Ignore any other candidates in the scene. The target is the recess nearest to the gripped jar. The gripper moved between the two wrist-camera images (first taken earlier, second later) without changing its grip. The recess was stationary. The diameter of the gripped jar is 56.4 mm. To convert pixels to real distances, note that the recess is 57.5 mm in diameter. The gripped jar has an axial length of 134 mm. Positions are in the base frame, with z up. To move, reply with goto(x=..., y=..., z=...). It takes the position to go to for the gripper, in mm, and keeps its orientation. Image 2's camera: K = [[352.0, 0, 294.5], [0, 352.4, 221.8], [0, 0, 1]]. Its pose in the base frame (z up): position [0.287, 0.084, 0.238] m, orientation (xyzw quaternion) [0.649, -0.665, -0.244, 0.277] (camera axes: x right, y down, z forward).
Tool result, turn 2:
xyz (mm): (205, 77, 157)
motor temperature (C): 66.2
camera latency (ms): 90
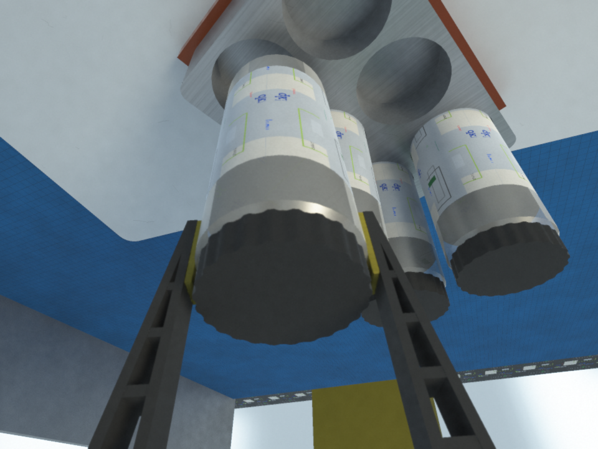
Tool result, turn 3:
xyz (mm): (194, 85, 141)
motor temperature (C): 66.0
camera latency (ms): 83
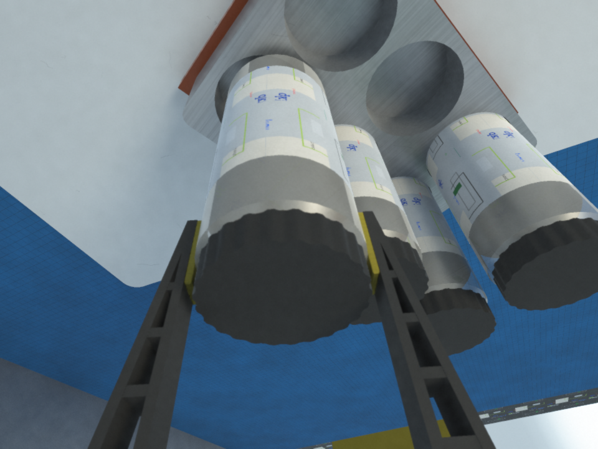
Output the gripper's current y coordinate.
85 mm
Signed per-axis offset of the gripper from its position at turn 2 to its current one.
(-11, 8, -16)
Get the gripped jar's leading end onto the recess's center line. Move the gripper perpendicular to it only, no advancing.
goto(x=191, y=93, z=141)
